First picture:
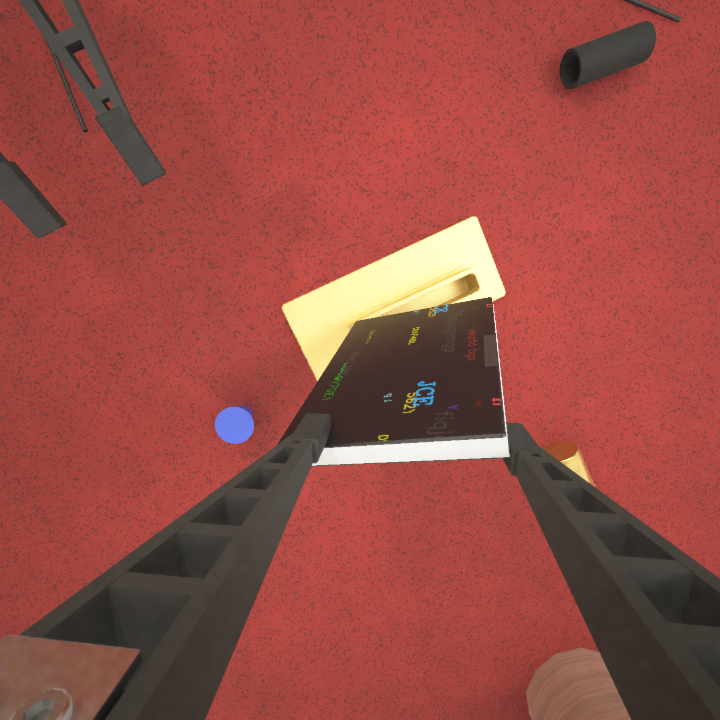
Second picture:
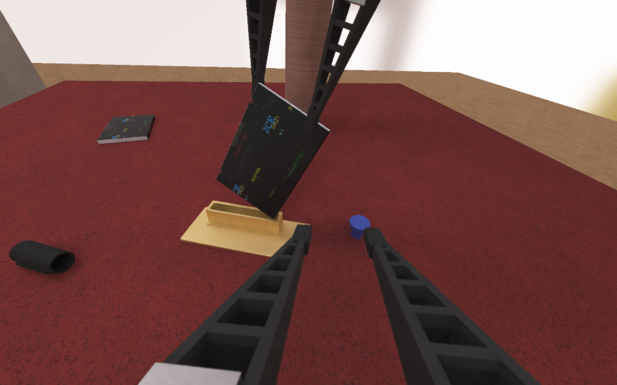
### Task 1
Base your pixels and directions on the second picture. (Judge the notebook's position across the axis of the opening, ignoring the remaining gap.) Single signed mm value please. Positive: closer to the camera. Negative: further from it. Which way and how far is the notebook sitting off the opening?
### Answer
-1.3
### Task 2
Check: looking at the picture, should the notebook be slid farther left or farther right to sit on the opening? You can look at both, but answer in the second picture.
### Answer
Farther left
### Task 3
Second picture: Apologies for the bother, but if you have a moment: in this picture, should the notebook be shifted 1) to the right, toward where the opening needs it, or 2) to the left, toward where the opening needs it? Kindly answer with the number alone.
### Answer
2
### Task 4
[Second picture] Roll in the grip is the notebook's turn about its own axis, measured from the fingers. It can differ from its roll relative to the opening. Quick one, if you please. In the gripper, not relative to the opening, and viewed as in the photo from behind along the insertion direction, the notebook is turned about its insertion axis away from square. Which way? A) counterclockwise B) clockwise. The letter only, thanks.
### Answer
A
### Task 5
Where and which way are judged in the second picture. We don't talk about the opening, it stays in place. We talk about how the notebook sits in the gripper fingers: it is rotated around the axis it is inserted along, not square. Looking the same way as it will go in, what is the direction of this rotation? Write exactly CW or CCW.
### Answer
CCW
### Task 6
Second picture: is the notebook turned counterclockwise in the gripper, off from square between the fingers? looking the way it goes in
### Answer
yes
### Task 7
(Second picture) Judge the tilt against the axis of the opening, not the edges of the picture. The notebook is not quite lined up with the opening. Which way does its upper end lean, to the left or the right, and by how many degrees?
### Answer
To the right, 28°
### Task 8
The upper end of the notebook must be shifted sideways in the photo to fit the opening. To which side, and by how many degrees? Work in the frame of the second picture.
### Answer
Left, 28°
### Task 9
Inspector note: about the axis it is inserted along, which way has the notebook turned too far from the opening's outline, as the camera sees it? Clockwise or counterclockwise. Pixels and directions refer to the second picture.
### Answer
clockwise
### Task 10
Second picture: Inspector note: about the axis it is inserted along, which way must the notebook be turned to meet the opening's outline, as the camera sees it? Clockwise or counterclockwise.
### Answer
counterclockwise
